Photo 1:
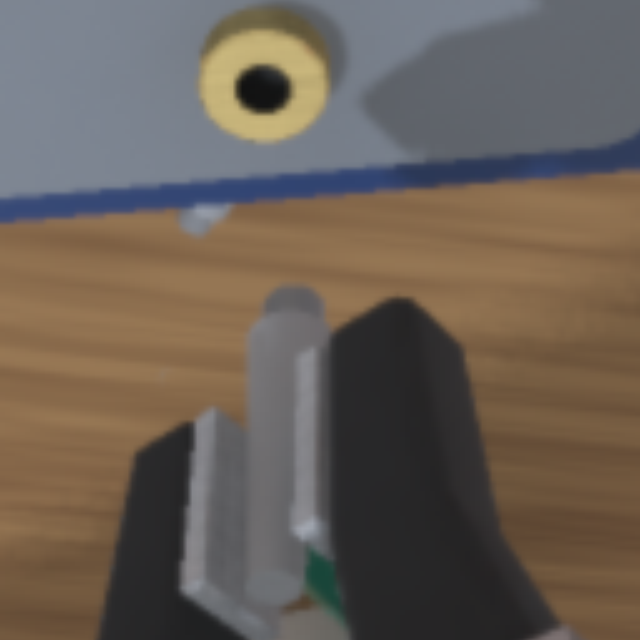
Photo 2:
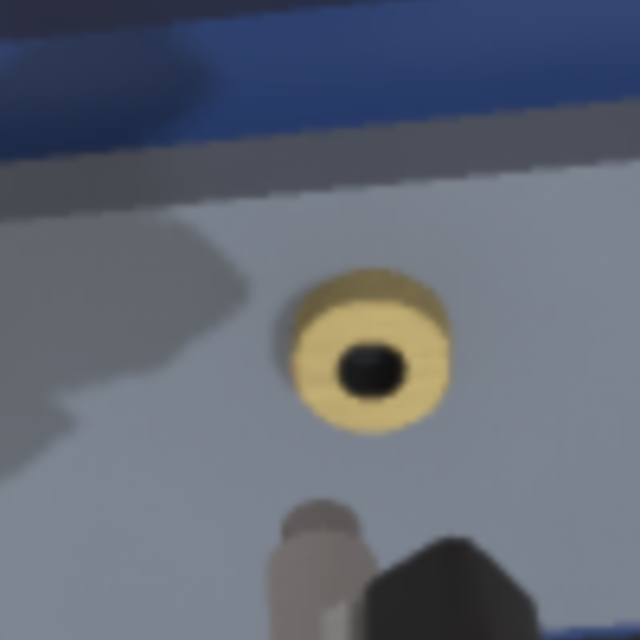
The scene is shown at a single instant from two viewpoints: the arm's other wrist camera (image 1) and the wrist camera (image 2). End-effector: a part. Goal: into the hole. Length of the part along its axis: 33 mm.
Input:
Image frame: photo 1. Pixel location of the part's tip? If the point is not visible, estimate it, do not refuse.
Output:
[294, 306]
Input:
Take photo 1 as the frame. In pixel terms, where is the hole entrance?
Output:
[263, 89]
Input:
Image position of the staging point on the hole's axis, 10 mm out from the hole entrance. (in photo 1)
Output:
[259, 146]
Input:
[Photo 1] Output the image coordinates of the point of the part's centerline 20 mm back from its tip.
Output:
[282, 467]
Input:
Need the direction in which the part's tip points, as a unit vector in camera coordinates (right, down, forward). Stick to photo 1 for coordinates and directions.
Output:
[0.07, -0.73, 0.68]
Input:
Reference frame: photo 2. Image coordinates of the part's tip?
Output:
[321, 529]
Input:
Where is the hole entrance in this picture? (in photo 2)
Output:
[371, 371]
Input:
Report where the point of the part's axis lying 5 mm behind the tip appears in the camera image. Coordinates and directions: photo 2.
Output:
[322, 575]
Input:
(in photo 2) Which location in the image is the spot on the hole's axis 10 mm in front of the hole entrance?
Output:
[371, 445]
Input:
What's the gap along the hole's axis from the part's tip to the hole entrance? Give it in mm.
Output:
27.2 mm
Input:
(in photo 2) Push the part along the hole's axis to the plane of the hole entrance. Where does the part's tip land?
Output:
[327, 311]
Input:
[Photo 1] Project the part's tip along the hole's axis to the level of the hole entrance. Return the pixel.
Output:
[299, 137]
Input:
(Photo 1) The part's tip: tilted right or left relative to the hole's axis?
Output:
Right
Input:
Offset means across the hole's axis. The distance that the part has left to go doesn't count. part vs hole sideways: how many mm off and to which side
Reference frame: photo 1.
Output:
3.9 mm, right
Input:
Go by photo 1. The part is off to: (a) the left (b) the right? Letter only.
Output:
b
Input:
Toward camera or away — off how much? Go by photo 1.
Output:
5.7 mm away from the camera.
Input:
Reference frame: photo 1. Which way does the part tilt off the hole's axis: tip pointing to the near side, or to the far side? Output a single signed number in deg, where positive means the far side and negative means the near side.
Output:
-1
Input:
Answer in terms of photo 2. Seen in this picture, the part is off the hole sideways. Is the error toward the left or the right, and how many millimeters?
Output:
Toward the left, 3.7 mm
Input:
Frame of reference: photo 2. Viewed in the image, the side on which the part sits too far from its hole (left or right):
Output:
Left
